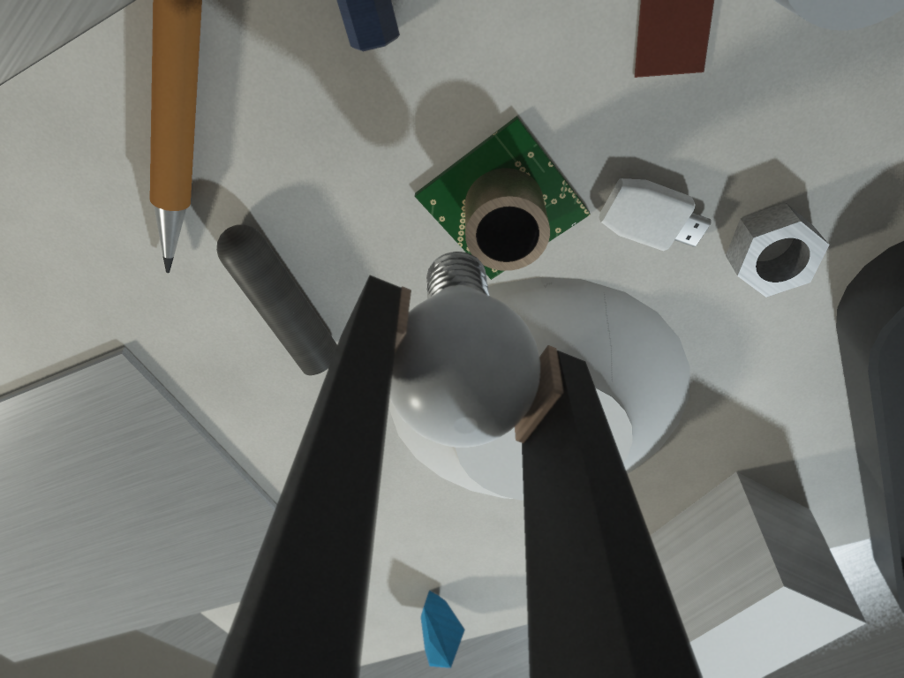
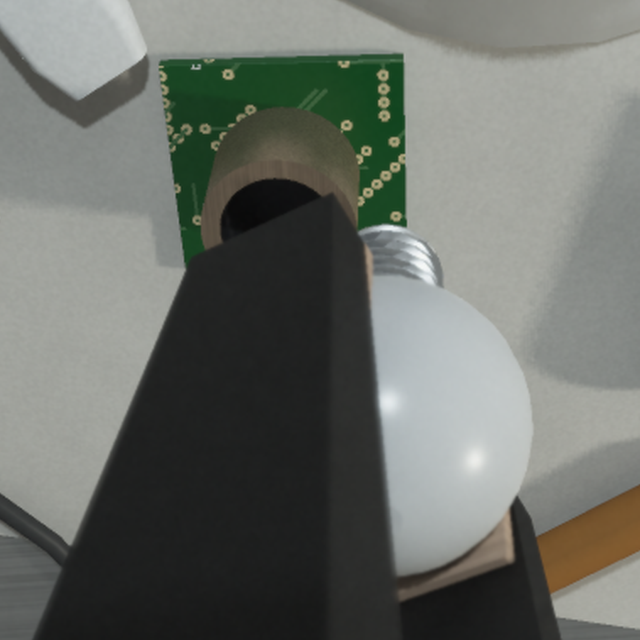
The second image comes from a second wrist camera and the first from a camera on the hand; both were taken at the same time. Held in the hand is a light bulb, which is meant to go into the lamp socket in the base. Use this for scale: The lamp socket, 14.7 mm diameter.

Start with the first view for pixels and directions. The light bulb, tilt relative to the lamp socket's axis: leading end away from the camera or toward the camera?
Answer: toward
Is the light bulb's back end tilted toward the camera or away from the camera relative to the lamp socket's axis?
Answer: away
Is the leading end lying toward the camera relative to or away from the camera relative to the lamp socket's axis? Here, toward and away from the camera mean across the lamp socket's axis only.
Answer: away
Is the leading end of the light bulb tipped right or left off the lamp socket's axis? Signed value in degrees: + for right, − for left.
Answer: -2.0
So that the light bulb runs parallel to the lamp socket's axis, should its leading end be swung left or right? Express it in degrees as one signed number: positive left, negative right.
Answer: -2.0
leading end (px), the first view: (456, 275)
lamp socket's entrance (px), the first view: (507, 235)
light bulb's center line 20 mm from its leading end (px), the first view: (459, 330)
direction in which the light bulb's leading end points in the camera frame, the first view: [-0.03, -0.64, 0.77]
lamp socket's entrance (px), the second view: (278, 231)
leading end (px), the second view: (386, 272)
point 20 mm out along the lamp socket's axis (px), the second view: (266, 320)
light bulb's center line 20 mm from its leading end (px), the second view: (383, 362)
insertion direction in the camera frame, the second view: [0.02, -0.59, 0.81]
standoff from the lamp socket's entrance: 6.8 mm
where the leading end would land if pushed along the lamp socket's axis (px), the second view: (386, 244)
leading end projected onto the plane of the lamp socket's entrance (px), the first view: (456, 259)
